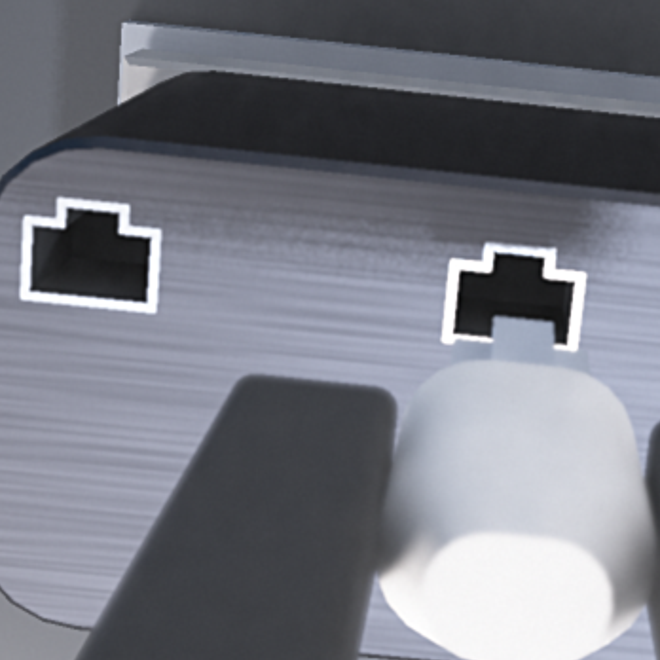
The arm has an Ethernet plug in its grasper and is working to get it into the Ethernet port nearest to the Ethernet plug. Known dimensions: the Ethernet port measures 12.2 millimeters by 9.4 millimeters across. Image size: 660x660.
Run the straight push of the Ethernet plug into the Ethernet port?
Yes. It's lined up and straight, so slide it straight in.
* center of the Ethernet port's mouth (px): (513, 307)
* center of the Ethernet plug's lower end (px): (516, 379)
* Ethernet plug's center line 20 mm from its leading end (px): (516, 466)
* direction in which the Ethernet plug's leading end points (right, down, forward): [0.00, -0.20, 0.98]
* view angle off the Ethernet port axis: 16 degrees
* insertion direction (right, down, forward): [-0.01, -0.20, 0.98]

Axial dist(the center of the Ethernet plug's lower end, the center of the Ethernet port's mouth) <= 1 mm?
no
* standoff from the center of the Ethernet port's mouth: 22.7 mm
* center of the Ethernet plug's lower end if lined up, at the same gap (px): (514, 379)
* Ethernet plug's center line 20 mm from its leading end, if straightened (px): (518, 467)
